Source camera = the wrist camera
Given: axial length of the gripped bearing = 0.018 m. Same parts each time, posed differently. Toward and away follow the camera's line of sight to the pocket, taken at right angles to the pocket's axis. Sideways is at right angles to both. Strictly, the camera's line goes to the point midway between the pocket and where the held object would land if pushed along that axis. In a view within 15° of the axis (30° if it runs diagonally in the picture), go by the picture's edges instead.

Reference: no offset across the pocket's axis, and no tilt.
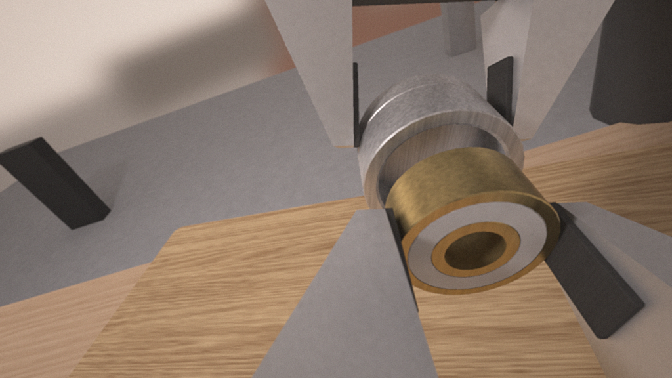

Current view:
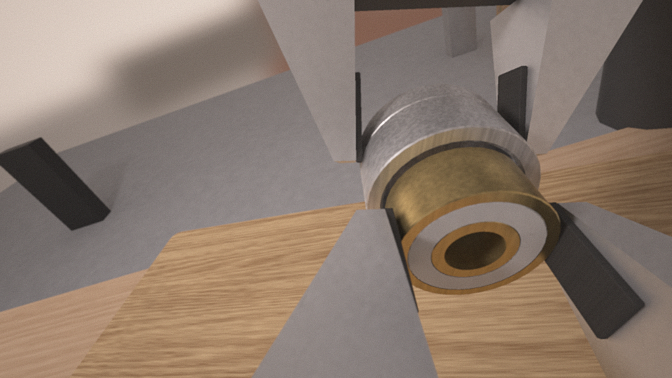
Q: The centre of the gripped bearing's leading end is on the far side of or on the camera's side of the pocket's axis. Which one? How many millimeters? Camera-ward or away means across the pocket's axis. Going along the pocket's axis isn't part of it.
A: Camera's side, 0.2 mm

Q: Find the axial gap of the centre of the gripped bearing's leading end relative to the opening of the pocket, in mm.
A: 1.4 mm

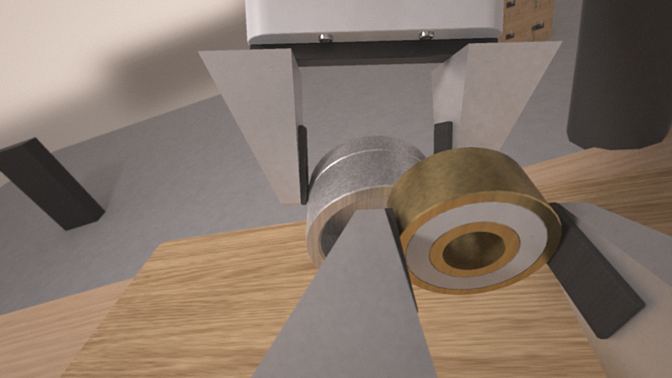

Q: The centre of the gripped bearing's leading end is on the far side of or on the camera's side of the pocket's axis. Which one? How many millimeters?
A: Camera's side, 10.7 mm

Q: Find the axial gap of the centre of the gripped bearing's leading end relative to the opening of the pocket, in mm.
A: 1.4 mm
